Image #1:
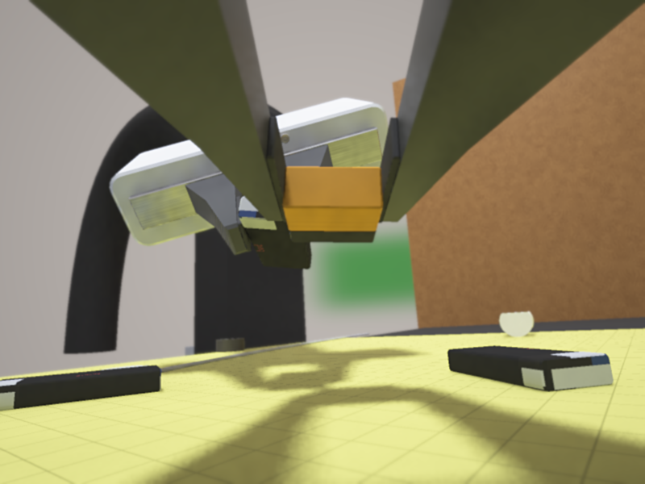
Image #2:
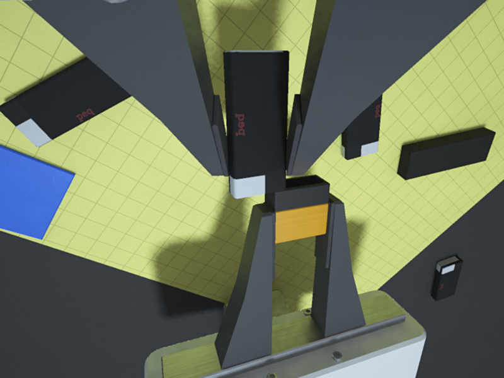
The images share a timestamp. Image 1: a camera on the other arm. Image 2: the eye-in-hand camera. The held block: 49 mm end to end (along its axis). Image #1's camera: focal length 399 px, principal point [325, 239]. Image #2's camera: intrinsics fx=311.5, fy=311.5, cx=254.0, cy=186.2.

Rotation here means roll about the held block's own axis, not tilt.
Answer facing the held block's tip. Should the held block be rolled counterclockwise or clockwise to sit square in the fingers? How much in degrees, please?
23° counterclockwise
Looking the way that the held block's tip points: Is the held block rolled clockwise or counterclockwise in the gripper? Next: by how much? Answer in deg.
23° counterclockwise
